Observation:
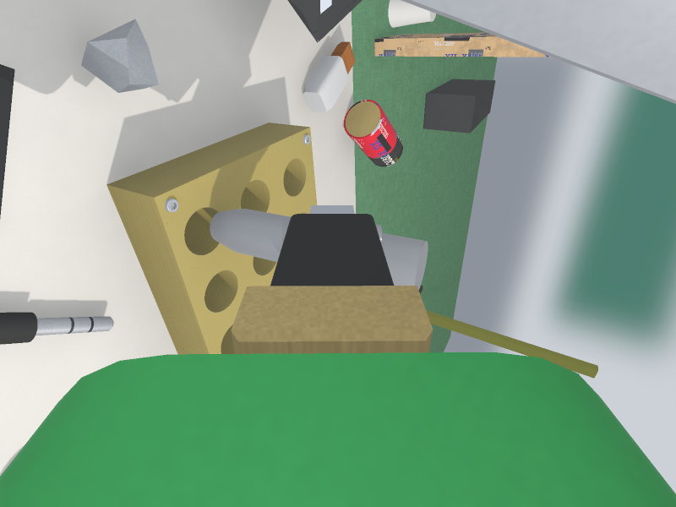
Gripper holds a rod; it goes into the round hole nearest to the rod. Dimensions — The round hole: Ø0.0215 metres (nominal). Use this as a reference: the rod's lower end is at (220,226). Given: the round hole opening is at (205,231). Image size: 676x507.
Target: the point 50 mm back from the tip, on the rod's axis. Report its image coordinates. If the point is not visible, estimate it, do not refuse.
(319,246)
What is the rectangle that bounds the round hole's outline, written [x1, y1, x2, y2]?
[184, 207, 223, 255]
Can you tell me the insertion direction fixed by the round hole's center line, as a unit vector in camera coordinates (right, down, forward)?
[-0.86, -0.24, 0.45]
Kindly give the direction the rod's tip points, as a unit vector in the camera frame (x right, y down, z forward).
[-0.91, -0.19, 0.36]
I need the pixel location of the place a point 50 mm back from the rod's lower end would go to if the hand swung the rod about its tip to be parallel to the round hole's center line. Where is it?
(312,253)
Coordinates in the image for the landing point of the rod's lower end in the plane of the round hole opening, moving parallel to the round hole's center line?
(217,225)
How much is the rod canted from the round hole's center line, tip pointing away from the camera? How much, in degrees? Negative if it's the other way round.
-5
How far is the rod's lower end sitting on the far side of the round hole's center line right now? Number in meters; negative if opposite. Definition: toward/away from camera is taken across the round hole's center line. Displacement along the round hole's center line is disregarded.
0.0056
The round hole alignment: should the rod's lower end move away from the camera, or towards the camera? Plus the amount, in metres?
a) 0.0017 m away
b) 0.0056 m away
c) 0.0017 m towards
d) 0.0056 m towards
d
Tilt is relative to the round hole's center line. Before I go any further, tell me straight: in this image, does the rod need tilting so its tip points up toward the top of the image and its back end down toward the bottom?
Yes
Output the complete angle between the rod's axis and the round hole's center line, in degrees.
6°
